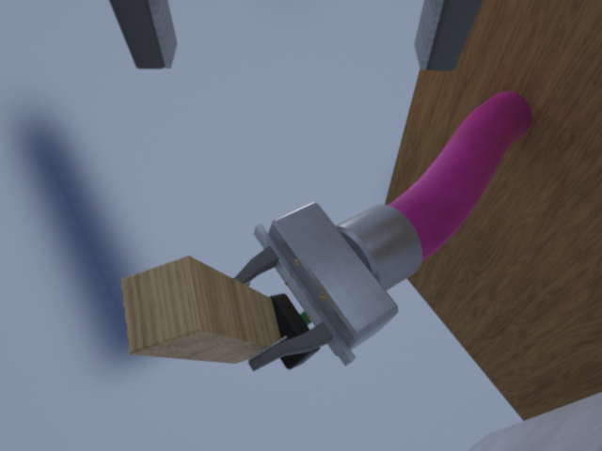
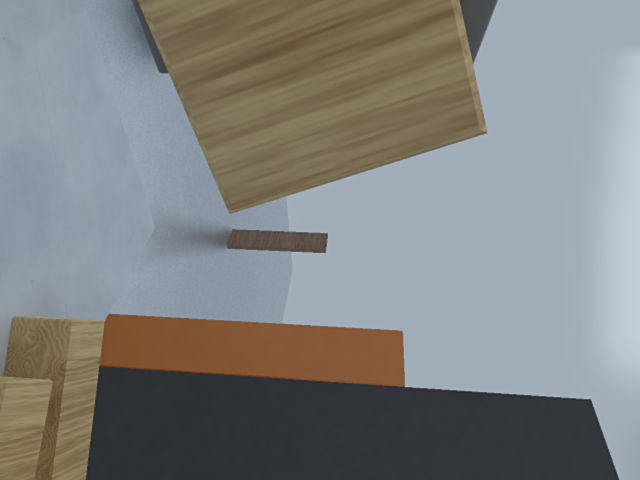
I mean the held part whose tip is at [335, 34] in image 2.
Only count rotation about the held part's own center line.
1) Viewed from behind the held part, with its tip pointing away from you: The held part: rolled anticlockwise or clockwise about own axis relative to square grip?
Anticlockwise
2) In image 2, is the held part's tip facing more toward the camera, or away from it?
Away
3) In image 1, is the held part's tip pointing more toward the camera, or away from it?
Toward
